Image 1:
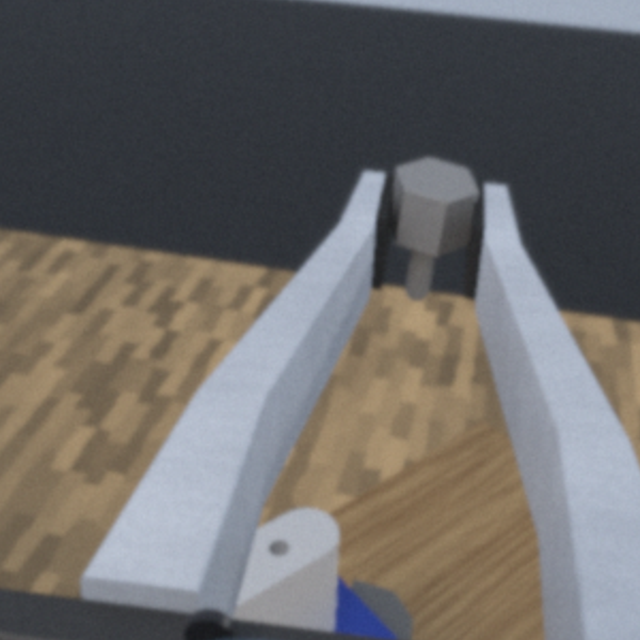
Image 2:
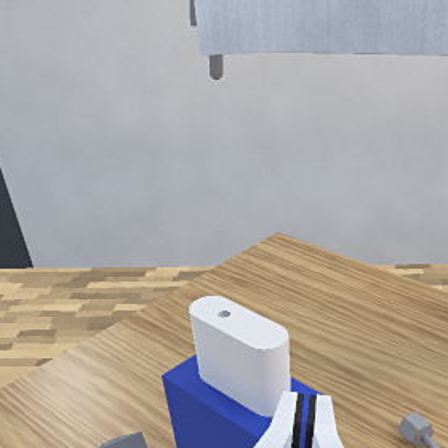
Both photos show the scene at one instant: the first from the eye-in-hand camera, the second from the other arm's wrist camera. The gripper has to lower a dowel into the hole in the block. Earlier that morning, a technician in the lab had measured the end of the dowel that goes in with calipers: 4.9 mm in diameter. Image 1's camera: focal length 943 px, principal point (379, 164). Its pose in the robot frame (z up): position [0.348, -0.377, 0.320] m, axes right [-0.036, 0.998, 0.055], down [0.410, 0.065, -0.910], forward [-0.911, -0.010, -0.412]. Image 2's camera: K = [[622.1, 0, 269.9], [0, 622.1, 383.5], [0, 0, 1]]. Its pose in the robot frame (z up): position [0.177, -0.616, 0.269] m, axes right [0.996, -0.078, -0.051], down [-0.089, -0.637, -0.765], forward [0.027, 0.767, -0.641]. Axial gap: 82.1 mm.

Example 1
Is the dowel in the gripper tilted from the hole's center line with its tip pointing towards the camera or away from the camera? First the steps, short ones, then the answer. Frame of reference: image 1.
If it were straight, the dowel would be seen about 58° from end-on
It's seen about 53° from end-on
Its tail end leans 58 - 53 = 5° towards the camera, so its tip points away from the camera
=> Away
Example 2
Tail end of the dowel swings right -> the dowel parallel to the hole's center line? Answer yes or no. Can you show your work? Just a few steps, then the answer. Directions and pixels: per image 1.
Tip at (415, 298)
30 mm back along its center line: (437, 180)
If it were straight, that would be at (425, 173)
The difference has a component of 10.8 px right
At about 4.91 px/mm, that's 10.8 / 4.91 = 2.2 mm
Its tail end leans asin(2.2 / 30) = 4° that way, so its tip points left
=> No
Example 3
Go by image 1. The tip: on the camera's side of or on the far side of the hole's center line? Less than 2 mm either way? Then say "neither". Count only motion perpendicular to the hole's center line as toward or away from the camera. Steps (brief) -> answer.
Image 1: tip at (415, 298), hole at (279, 547)
Image 2: tip at (216, 79), hole at (224, 314)
Let g be the gap along the axis, d the offset away from image 1's camera, and s the offset to the right in image 1
s ≈ 29.3 mm
In image 1 it looks 49.6 mm out along the axis: 0.69 g + 0.72 d - 0.06 s = 49.6
In image 2 it looks 7.3 mm across the axis (right is positive): -1.0 d = 7.3
Solving: g = 82.0 mm, d = -7.3 mm
=> Camera's side
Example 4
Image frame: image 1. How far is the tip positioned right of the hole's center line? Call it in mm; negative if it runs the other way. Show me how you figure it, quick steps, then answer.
Tip at (415, 298), hole at (279, 547)
Gap along the axis ≈ 82.1 mm
Pushed straight in, it lands at (392, 574)
Its miss has a component of 114.3 px right
Scale that way ≈ 3.9 px/mm
Offset = 114.3 / 3.9 = 29.3 mm
=> 29.3
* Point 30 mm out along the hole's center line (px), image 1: (280, 457)
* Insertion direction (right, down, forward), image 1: [-0.05, 0.91, 0.41]
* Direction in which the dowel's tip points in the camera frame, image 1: [-0.13, 0.86, 0.49]
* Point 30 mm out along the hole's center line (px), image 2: (216, 248)
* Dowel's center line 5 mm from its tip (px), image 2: (216, 64)
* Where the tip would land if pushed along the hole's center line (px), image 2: (235, 276)
